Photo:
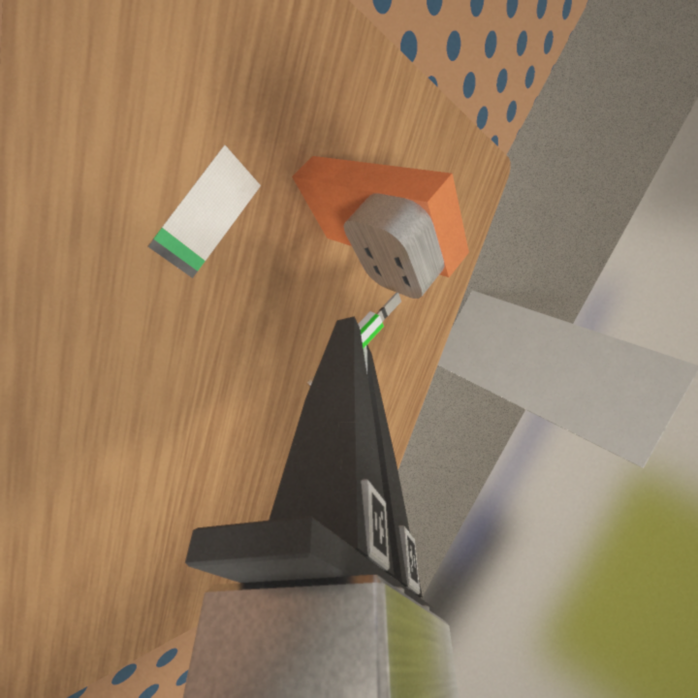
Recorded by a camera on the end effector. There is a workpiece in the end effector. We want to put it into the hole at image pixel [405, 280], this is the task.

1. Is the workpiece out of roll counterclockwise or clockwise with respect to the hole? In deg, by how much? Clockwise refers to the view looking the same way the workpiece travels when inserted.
Unclear from this view: probably between 24° clockwise and 13° counterclockwise. A closer look or another angle would help.

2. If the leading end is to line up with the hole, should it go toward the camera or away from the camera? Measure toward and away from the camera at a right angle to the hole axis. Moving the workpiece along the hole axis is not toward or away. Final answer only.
toward

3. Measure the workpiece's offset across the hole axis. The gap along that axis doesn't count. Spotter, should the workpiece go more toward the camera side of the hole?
Yes

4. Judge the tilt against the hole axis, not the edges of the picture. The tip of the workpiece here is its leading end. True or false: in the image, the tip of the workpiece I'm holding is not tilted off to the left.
True

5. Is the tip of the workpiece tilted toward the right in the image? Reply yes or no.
yes
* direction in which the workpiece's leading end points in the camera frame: [0.65, -0.70, 0.29]
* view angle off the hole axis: 65°
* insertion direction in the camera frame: [0.62, -0.75, 0.21]
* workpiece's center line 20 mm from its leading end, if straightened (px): (370, 329)
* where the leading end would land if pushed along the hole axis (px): (403, 290)
